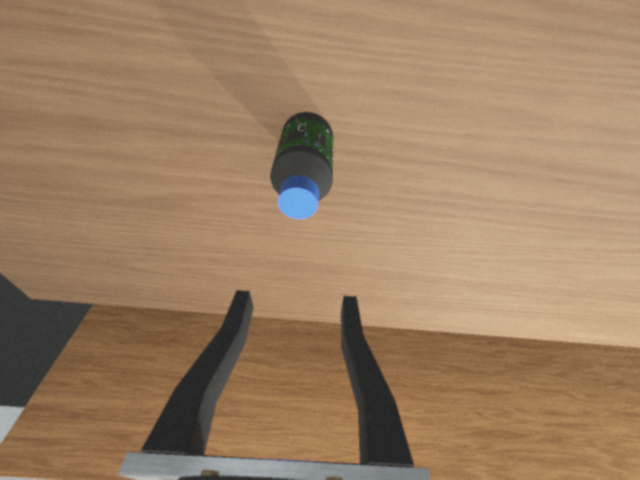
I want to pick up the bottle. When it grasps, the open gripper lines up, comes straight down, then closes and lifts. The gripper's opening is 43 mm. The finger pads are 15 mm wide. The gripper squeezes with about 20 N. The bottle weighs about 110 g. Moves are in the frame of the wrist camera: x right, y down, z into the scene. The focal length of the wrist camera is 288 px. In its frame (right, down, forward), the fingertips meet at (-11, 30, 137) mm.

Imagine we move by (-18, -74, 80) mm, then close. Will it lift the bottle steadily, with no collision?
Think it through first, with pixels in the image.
Open fingertips: (253, 179) and (310, 182)
Their height above the table: 75 mm
Way in: a finger hits the bottle at (316, 209).
Answer: No.
